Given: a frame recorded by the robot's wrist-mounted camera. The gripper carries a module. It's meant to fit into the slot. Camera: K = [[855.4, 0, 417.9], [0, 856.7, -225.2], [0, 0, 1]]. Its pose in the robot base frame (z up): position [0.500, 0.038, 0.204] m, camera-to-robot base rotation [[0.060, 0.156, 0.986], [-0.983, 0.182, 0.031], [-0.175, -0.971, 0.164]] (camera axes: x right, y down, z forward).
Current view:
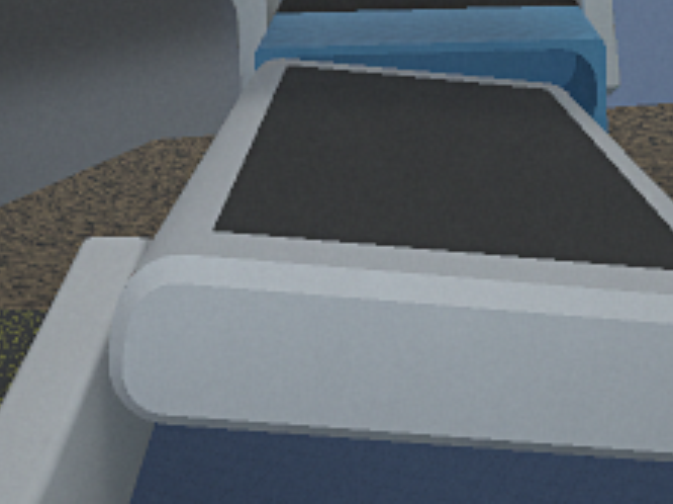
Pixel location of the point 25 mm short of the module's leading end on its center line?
(424, 165)
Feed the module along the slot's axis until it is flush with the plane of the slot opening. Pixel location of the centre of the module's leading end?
(412, 95)
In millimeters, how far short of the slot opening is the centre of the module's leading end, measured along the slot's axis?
3.5 mm
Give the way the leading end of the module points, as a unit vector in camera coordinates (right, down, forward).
[-0.06, 0.13, 0.99]
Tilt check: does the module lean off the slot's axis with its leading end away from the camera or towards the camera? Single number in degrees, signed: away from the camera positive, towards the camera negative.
9
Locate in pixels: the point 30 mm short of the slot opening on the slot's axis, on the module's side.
(439, 210)
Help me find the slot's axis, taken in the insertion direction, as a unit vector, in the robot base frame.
[0.98, 0.04, 0.19]
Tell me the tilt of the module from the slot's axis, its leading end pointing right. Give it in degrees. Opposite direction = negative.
-3
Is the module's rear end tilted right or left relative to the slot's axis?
Right
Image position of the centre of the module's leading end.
(412, 106)
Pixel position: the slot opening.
(431, 96)
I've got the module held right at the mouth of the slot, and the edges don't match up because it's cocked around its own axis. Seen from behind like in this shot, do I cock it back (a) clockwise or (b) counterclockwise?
b
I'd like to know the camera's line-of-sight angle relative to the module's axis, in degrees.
14
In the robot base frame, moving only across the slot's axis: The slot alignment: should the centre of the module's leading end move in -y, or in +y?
-y
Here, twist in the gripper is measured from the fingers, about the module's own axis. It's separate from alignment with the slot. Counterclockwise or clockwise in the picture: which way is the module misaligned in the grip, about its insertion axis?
clockwise
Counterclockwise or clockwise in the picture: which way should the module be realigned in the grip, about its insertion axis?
counterclockwise
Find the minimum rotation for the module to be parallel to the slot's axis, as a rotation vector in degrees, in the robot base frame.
[1, -8, -4]
